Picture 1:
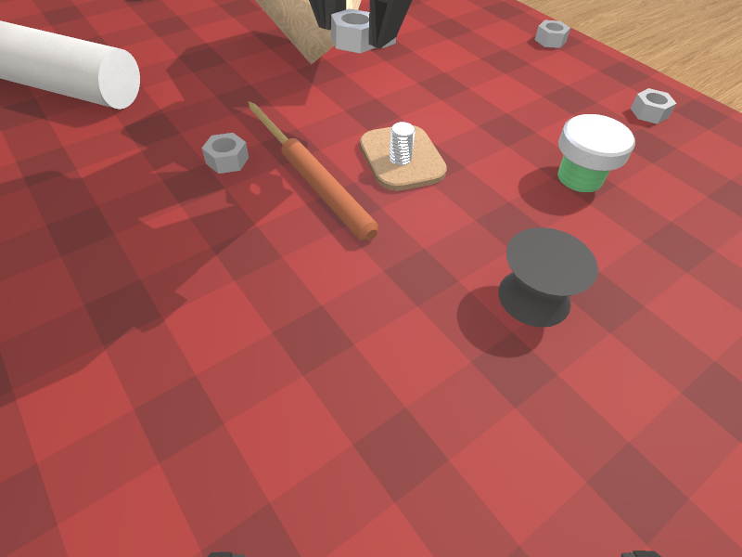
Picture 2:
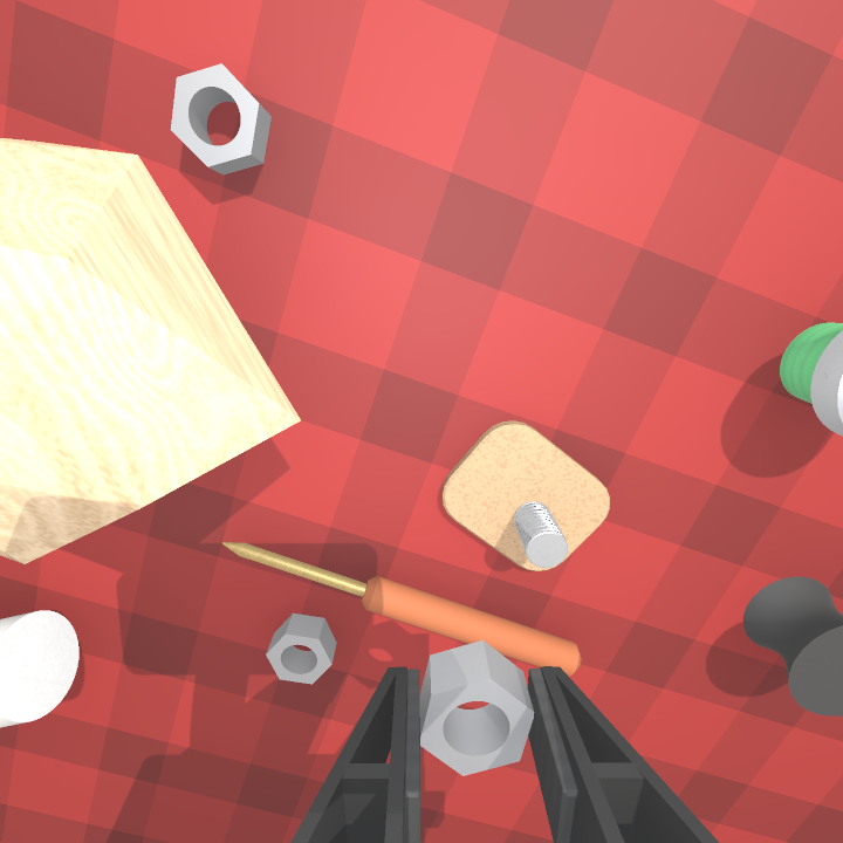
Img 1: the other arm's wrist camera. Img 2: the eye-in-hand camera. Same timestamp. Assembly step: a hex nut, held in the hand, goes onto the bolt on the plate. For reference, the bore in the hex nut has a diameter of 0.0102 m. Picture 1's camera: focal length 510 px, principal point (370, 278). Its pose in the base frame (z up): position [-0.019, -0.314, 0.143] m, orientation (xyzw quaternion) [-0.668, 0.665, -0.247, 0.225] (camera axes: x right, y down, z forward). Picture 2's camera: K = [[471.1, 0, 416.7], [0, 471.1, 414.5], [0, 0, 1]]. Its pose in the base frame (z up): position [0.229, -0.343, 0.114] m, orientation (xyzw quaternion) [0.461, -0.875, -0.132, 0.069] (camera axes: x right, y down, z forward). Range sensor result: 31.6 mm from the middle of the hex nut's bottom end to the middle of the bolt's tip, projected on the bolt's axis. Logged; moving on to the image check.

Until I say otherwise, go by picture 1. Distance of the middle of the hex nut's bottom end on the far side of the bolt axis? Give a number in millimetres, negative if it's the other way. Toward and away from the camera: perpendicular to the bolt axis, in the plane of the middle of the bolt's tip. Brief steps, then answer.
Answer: Picture 1: leading end at (354, 42), bolt at (403, 128)
Picture 2: leading end at (470, 684), bolt at (547, 550)
Let g be the gap along the axis, d the offset away from picture 1's camera, and s the offset to the right in picture 1
s ≈ -20.7 mm
In picture 1 it looks 29.1 mm out along the axis: 0.83 g + 0.56 d + 0.03 s = 29.1
In picture 2 it looks 15.1 mm out along the axis: 0.59 g - 0.8 d - 0.09 s = 15.1
Solving: g = 31.4 mm, d = 6.6 mm
Answer: 6.6
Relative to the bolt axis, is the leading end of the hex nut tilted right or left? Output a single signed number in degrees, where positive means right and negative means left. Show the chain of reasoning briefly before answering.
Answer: Leading end at (354, 42)
10 mm back along its center line: (355, 14)
If it were straight, that would be at (354, 15)
The difference has a component of 1.0 px right
At about 2.8 px/mm, that's 1.0 / 2.8 = 0.4 mm
Its tail end leans asin(0.4 / 10) = 2° that way, so its leading end points left
Answer: -2
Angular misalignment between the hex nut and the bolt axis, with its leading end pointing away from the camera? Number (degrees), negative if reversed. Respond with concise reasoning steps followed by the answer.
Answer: If it were straight, the hex nut would be seen about 64° from end-on
It's seen about 67° from end-on
Its tail end leans 67 - 64 = 3° away from the camera, so its leading end points toward the camera
Answer: -3
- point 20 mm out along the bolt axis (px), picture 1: (407, 83)
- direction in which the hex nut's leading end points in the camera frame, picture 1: [-0.07, 0.67, 0.74]
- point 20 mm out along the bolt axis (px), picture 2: (575, 610)
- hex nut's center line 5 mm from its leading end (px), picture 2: (473, 709)
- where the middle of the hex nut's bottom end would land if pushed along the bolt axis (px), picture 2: (455, 571)
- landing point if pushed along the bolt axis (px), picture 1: (354, 117)
